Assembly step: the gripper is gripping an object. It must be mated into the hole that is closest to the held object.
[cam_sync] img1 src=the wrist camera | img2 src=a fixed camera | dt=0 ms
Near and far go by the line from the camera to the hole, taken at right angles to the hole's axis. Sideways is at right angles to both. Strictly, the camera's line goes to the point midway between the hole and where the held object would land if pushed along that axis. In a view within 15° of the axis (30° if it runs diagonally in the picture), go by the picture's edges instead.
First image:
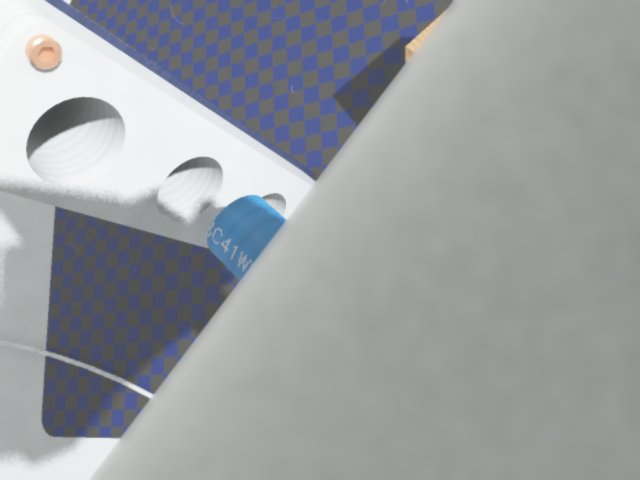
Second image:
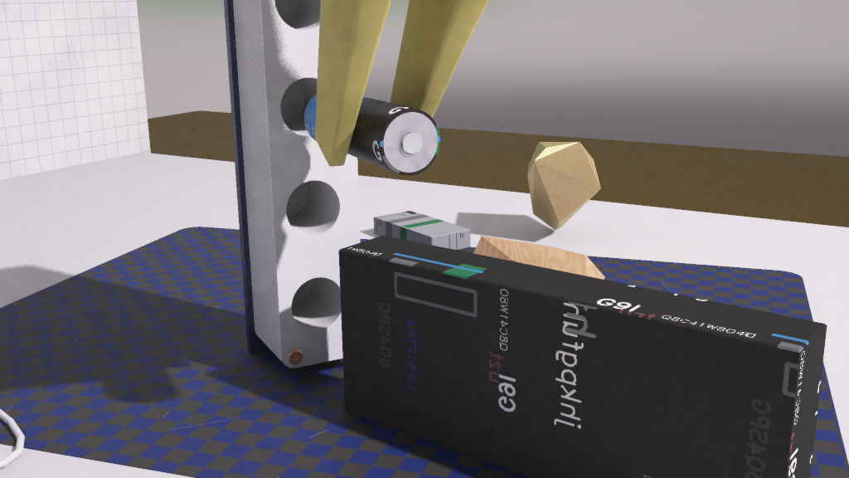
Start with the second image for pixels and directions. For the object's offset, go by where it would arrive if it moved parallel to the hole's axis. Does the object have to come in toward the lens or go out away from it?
in

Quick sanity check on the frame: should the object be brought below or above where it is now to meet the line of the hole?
Above
